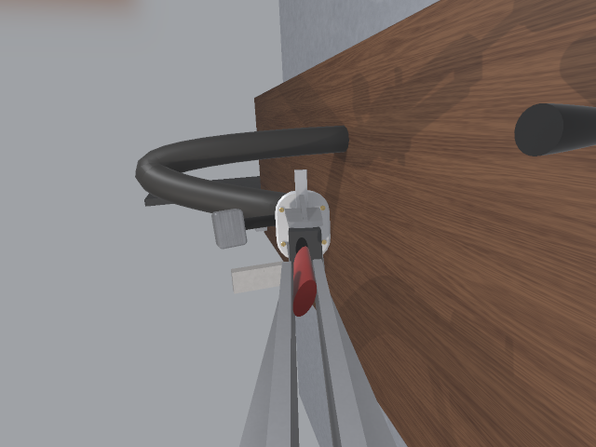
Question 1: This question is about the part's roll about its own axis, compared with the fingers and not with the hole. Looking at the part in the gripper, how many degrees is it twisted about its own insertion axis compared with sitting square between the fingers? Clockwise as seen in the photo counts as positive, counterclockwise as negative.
28°
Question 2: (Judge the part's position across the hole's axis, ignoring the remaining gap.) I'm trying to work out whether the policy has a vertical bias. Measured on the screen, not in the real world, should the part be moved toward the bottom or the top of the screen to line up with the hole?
Top
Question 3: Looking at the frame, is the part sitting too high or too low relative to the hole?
Too low
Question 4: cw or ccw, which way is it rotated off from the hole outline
cw
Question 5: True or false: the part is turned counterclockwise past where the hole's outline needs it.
False
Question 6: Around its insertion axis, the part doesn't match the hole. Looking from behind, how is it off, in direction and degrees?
Clockwise by 26°
